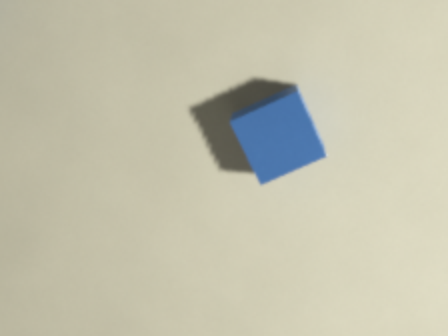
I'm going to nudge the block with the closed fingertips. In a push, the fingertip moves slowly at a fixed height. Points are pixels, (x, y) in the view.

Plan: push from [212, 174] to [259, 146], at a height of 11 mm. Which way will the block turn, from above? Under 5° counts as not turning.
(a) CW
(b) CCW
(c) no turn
c
